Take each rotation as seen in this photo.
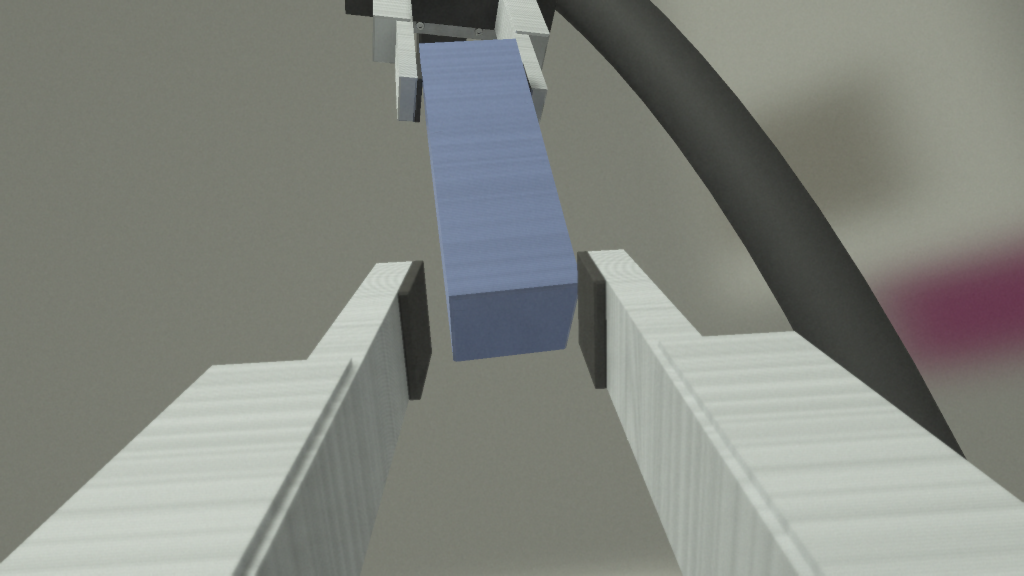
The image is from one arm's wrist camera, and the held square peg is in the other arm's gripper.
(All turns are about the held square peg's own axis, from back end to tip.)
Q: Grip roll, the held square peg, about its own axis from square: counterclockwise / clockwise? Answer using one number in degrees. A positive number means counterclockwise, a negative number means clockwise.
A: 8
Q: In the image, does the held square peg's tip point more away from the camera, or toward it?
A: toward
